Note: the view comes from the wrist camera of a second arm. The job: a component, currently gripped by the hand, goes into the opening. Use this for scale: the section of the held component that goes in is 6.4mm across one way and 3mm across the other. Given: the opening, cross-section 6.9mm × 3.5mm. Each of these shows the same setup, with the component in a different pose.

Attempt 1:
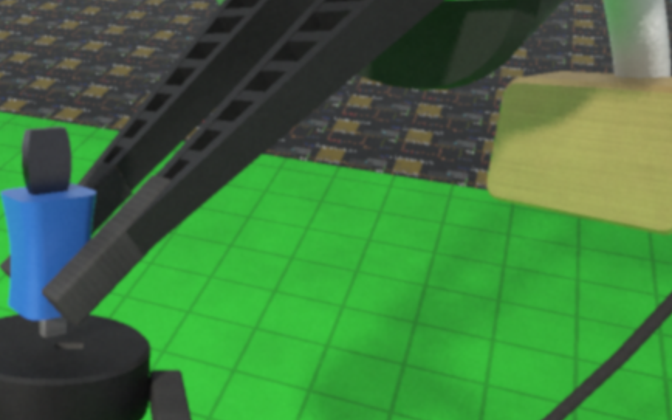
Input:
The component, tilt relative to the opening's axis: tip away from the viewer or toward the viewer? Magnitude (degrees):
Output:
away, 1.7°
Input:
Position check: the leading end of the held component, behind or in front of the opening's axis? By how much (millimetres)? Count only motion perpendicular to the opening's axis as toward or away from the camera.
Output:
in front, 0.1 mm

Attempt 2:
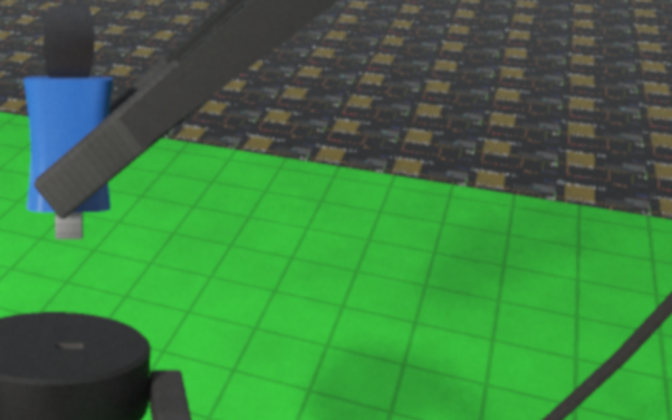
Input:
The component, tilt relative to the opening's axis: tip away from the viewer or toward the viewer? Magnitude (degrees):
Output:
0.0°
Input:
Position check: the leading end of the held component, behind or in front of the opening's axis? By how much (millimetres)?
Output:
0.0 mm

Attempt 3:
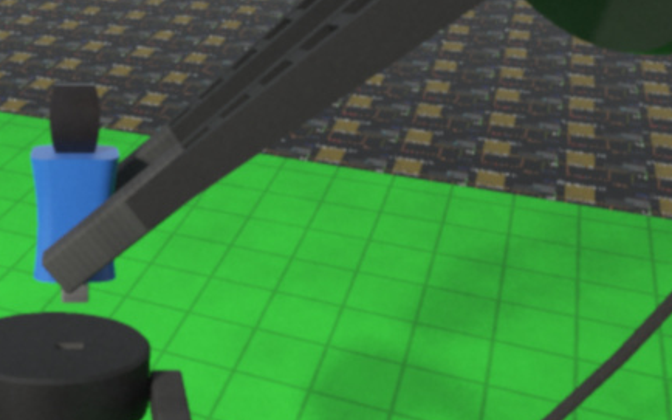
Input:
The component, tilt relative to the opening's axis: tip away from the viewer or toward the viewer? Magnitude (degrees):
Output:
away, 3.6°
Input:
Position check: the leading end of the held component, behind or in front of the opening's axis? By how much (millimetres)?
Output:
in front, 1.8 mm

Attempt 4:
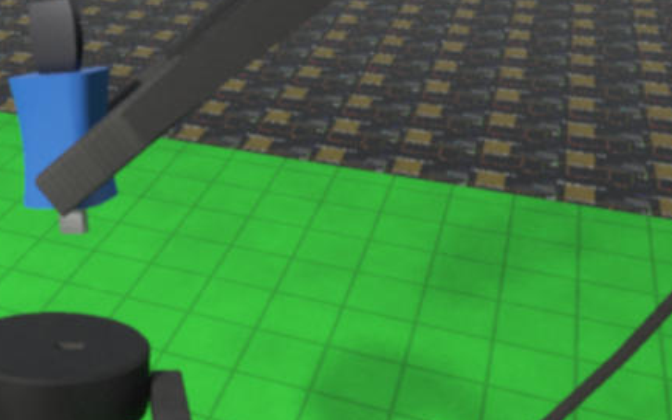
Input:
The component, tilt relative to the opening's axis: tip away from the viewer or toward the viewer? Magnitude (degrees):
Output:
away, 1.8°
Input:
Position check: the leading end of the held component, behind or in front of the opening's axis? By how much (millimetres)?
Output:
behind, 0.1 mm

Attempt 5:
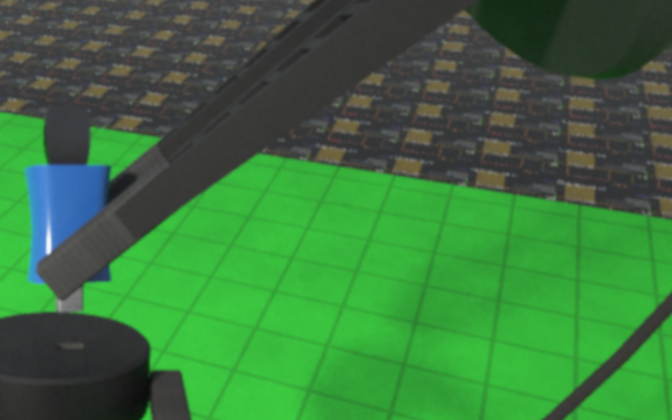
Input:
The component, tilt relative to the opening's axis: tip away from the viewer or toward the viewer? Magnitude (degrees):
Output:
toward, 11.6°
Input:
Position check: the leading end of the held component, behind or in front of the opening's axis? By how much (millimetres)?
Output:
behind, 4.1 mm
